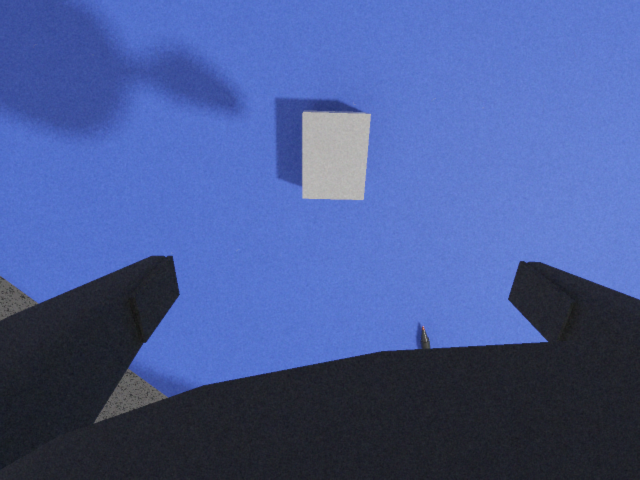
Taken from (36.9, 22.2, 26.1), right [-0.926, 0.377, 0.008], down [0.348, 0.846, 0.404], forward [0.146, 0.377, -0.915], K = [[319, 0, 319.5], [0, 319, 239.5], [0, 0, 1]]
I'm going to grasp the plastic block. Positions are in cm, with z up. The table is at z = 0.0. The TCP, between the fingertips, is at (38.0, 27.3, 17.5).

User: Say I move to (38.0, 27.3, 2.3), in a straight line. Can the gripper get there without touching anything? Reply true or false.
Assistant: true
